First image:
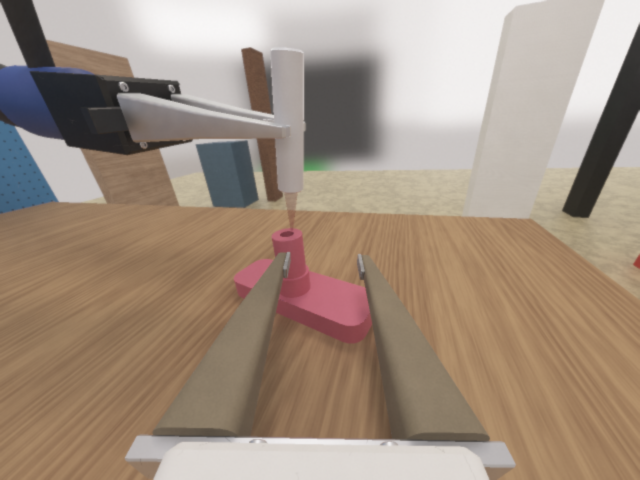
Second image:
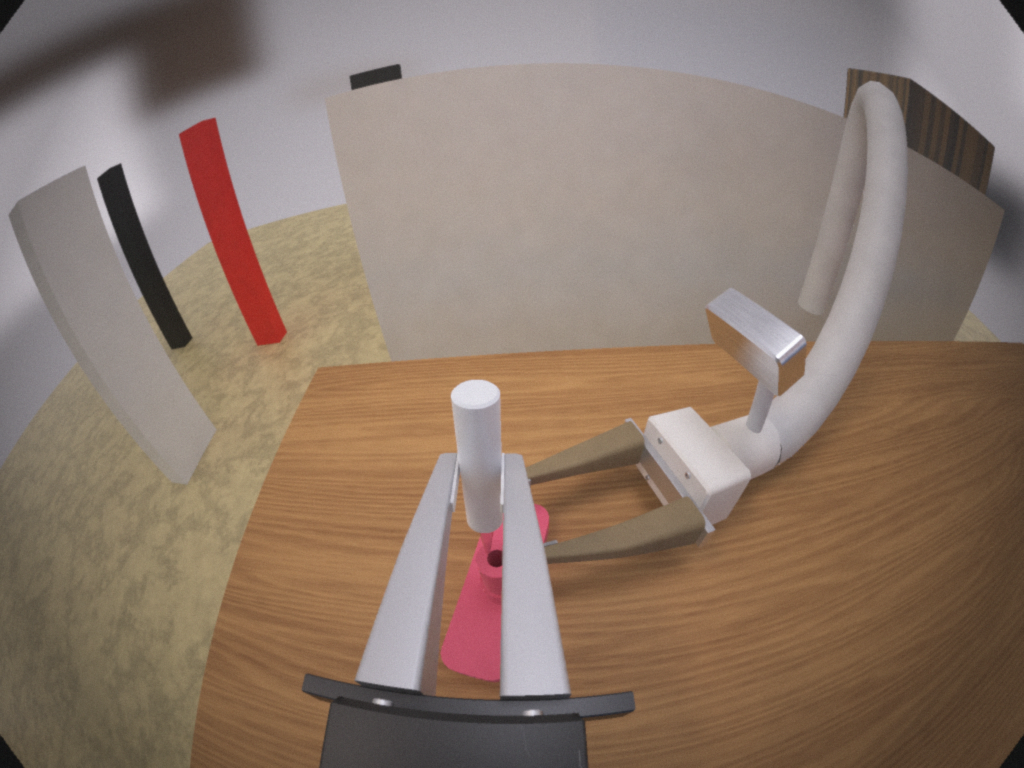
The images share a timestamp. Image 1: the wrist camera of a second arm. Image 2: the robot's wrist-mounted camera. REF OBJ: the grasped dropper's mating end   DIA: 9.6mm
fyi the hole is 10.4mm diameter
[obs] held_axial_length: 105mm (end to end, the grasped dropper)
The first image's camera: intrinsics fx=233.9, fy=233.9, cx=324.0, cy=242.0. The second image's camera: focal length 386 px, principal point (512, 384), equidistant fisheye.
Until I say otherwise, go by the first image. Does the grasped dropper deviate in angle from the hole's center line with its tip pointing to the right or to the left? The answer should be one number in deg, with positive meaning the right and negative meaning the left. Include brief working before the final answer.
Tip at (291, 229)
50 mm back along its center line: (290, 161)
If it were straight, that would be at (282, 159)
The difference has a component of 7.2 px to the right
At about 1.57 px/mm, that's 7.2 / 1.57 = 4.6 mm
Its back end leans asin(4.6 / 50) = 5° that way, so its tip points to the left
So: -5

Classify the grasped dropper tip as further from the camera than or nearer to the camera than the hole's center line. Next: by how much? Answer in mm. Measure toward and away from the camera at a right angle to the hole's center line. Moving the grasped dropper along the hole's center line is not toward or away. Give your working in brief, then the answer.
The first image: tip at (291, 229), hole at (286, 234)
The second image: tip at (488, 553), hole at (496, 558)
Let g be the gap along the axis, d the offset away from the first image's camera, and s the offset to the right in the first image
s ≈ 4.1 mm
In the first image it looks 2.6 mm out along the axis: 0.92 g + 0.4 d - 0.01 s = 2.6
In the second image it looks -3.7 mm across the axis (right is positive): -0.98 d - 0.22 s = -3.7
Solving: g = 1.6 mm, d = 2.9 mm
So: further, 2.9 mm

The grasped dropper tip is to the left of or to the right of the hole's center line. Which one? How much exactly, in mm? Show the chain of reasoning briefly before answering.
Tip at (291, 229), hole at (286, 234)
Gap along the axis ≈ 1.6 mm
Pushed straight in, it lands at (292, 231)
Its miss has a component of 5.6 px to the right
Scale that way ≈ 1.36 px/mm
Offset = 5.6 / 1.36 = 4.1 mm
So: right, 4.1 mm

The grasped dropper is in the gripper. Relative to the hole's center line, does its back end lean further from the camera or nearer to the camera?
nearer
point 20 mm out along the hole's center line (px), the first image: (283, 208)
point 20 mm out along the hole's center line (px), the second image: (492, 543)
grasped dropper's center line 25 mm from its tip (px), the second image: (485, 527)
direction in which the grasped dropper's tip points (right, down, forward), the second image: [0.00, 0.83, 0.56]
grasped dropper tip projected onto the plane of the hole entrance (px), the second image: (488, 554)

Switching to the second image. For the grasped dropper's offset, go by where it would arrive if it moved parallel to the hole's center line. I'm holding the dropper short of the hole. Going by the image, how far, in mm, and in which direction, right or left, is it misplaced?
3.6 mm, left
